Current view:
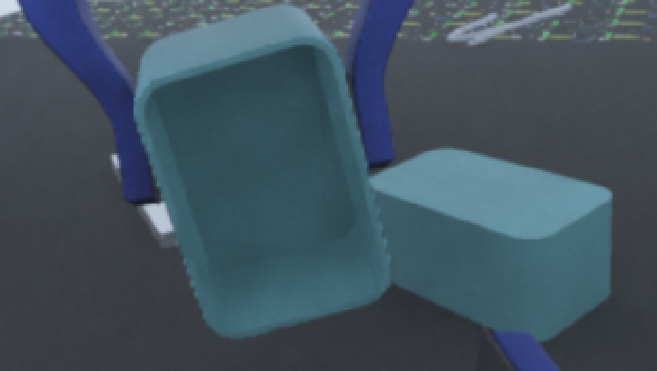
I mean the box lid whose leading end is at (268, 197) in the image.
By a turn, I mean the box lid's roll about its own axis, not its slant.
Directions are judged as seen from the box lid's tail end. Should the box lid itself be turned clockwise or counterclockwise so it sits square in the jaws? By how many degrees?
counterclockwise, 7 deg
